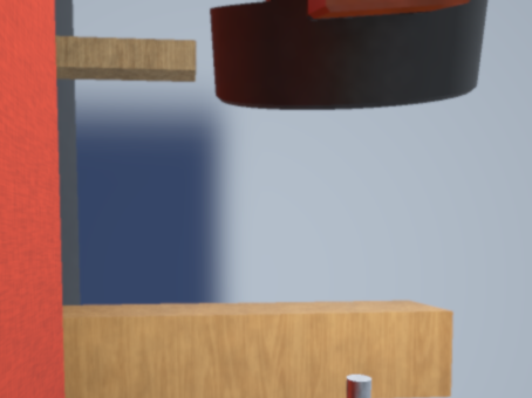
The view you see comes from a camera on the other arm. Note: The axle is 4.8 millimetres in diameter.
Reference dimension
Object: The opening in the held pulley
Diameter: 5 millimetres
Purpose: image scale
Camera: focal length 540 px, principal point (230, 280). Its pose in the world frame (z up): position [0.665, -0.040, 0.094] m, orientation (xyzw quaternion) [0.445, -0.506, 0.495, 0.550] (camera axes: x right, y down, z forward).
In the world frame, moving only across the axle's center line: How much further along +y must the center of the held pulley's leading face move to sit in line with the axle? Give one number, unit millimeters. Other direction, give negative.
0.1

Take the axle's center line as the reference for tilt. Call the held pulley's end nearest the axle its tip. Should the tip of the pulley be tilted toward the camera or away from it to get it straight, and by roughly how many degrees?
Toward the camera, 19°

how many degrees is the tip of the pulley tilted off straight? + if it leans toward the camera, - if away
-19°

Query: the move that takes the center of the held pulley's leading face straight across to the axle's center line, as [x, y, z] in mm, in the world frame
[0.0, 0.1, 5.4]

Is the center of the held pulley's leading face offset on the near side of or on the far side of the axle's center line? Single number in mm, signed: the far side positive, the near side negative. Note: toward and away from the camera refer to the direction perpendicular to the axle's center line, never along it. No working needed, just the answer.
-1.5

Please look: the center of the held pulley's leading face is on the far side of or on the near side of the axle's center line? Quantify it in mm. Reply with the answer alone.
Near side, 1.5 mm

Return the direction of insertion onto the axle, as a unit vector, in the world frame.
[-1.00, 0.00, -0.01]

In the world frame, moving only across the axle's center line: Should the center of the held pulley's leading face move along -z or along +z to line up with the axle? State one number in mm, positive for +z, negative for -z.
5.4
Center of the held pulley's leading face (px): (340, 91)
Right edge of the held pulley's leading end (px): (474, 86)
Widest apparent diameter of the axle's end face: 25 px
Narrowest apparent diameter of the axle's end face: 7 px
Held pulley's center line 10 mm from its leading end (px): (342, 32)
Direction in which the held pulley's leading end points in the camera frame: [0.06, 0.90, 0.43]
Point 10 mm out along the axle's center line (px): (360, 328)
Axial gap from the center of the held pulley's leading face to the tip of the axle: 55.0 mm
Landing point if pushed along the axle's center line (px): (332, 378)
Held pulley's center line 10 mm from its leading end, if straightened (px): (342, 35)
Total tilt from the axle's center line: 19°
